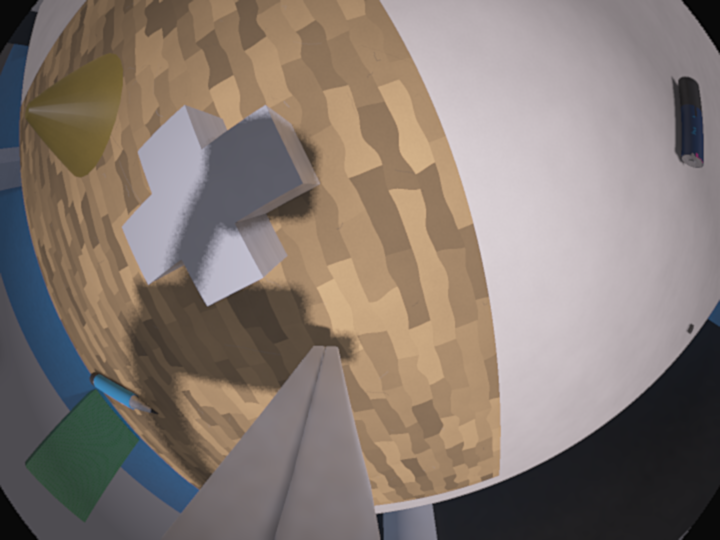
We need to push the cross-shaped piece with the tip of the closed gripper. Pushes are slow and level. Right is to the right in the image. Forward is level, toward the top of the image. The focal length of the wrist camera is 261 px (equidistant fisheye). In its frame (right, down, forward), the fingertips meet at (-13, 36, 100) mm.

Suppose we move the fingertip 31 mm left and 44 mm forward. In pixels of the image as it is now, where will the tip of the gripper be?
(238, 252)

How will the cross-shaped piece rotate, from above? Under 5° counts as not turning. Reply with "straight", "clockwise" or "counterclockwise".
straight

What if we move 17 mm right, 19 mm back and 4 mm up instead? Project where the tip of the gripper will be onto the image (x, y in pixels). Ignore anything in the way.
(368, 400)
